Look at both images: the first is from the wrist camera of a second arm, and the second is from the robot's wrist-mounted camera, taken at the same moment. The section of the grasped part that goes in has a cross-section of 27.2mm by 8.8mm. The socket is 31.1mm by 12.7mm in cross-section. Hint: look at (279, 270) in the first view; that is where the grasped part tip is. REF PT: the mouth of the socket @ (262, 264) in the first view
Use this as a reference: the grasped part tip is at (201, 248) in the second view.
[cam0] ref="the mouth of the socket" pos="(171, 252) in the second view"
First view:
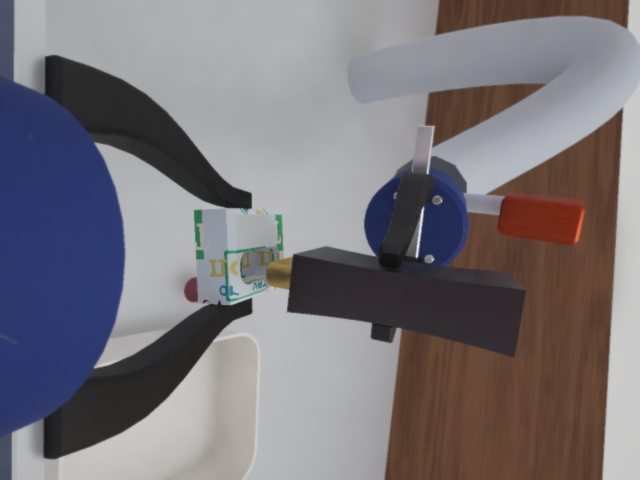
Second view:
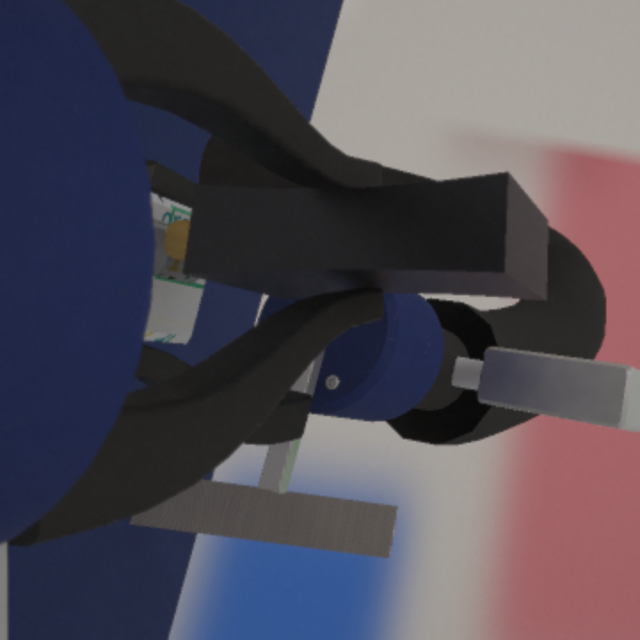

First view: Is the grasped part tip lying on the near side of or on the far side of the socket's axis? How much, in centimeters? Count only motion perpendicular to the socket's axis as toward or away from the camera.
0.03 cm to the far side

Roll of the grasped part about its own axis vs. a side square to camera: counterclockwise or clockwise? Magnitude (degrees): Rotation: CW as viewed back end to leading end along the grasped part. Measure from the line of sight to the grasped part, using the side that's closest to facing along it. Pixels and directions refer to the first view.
10.5° counterclockwise

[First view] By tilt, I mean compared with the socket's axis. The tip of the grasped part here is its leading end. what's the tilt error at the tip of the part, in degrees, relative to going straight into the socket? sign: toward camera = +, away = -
+6.0°

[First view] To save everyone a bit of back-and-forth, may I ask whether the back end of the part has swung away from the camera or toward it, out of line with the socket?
Away
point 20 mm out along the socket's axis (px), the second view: (245, 264)

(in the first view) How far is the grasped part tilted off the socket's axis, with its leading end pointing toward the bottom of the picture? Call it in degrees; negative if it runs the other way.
-7.8

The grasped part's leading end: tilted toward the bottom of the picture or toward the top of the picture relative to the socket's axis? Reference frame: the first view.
up
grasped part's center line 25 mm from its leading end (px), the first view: (343, 280)
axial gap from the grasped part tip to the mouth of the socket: 0.77 cm
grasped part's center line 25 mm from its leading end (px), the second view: (295, 246)
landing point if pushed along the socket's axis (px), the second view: (173, 243)

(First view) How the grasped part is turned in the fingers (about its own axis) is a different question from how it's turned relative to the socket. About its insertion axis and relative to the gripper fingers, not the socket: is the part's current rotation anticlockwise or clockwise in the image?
clockwise

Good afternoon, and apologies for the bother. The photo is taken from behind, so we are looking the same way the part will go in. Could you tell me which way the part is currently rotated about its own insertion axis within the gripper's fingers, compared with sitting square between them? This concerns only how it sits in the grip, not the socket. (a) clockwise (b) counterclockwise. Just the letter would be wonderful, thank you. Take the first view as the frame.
a
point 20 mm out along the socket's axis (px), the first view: (309, 265)
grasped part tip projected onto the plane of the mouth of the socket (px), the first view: (262, 269)
